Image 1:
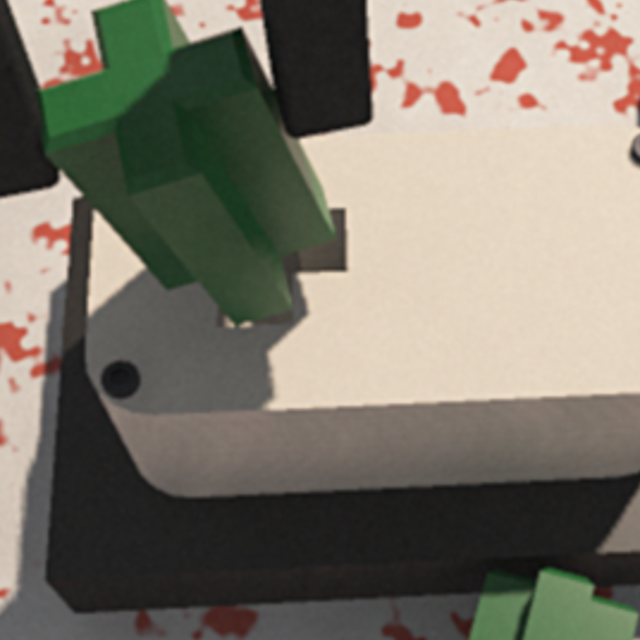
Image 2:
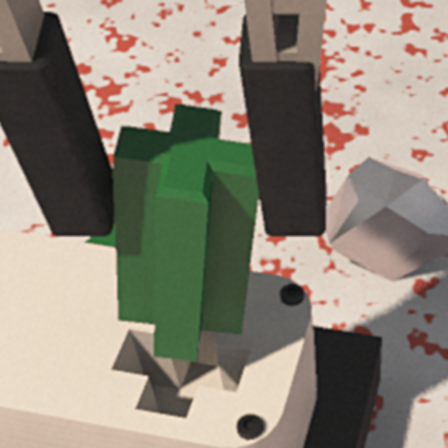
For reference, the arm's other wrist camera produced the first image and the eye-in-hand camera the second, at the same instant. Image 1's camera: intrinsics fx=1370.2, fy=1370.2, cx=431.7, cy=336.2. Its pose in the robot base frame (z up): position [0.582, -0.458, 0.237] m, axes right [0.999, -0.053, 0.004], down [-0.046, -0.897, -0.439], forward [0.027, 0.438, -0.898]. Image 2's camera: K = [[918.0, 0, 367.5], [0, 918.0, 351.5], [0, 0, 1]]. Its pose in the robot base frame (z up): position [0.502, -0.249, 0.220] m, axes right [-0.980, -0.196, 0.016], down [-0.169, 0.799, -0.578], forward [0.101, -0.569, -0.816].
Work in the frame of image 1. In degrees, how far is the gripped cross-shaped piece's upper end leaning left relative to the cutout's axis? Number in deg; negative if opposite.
9.8
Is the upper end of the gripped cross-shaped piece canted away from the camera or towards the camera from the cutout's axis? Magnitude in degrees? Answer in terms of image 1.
towards, 4.2°
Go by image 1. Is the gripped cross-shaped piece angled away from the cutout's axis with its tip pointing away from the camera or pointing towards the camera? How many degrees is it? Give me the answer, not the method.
away, 4.2°
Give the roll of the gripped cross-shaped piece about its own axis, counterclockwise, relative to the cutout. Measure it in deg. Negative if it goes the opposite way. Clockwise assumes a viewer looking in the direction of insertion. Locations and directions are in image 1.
11.4
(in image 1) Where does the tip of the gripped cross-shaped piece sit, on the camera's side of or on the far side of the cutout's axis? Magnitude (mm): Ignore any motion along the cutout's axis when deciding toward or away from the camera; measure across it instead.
camera's side, 5 mm
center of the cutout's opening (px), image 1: (255, 243)
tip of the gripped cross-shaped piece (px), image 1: (247, 242)
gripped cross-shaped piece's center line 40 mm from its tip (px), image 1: (156, 106)
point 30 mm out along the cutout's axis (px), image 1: (229, 129)
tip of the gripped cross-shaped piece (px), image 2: (182, 316)
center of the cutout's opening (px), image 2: (181, 359)
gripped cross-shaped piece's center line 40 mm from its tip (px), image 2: (189, 169)
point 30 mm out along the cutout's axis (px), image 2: (157, 269)
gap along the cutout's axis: 9 mm
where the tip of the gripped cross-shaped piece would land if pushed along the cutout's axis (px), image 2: (188, 341)
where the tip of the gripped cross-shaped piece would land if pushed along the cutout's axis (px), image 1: (254, 272)
